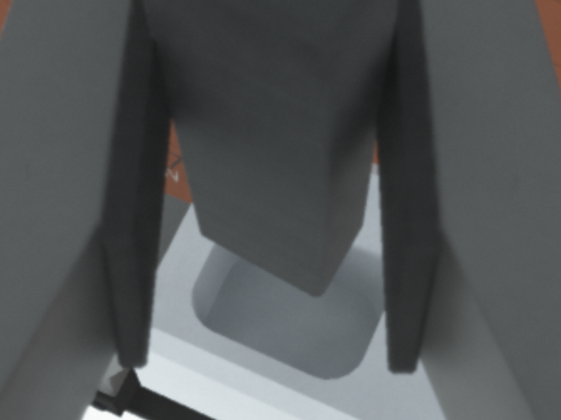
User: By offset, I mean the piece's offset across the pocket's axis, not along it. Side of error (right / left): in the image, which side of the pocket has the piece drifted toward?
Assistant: Left
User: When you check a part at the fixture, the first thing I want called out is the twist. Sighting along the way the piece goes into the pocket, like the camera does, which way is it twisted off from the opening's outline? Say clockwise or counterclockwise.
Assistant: clockwise
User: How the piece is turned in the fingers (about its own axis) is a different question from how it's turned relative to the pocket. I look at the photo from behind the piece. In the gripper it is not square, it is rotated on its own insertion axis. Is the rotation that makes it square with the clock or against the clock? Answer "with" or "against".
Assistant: against
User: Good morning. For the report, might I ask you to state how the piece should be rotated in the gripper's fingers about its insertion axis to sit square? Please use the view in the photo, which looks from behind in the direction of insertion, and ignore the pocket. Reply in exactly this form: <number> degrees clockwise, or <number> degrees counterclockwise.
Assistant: 29 degrees counterclockwise
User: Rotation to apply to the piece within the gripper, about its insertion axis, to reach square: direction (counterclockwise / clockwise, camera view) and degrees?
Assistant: counterclockwise, 29°
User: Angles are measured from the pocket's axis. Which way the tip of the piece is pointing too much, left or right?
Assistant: It points too much to the right.
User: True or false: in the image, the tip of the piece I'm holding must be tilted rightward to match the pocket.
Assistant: False
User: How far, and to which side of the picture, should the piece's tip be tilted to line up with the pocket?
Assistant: 2° to the left
